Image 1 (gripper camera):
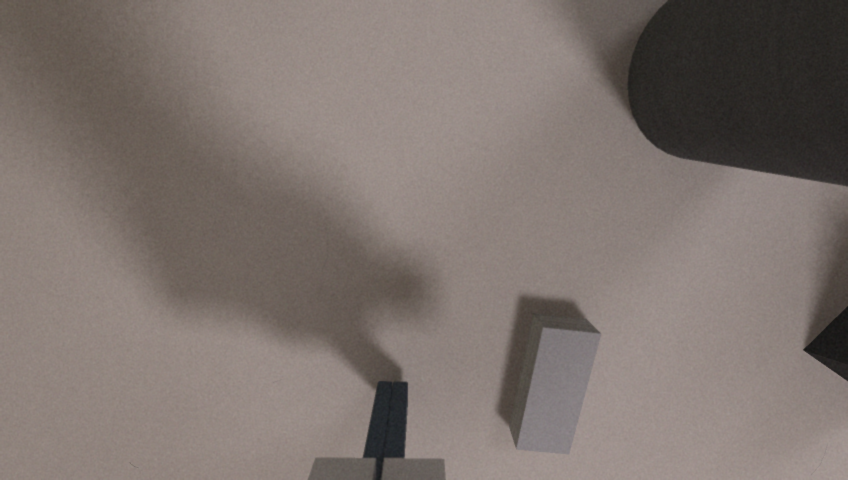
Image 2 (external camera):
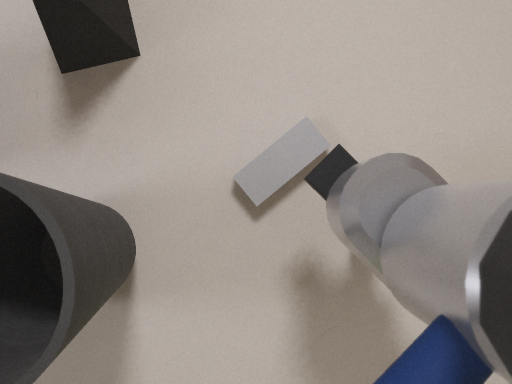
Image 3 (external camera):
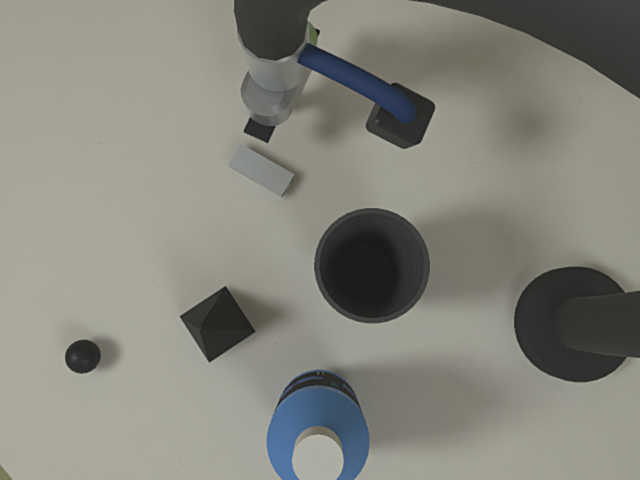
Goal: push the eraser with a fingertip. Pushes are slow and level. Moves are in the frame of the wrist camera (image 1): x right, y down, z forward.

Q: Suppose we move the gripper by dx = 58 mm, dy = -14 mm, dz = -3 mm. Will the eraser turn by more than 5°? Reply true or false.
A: true

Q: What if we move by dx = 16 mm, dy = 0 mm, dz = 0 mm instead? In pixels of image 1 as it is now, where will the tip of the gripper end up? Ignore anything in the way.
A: (435, 392)
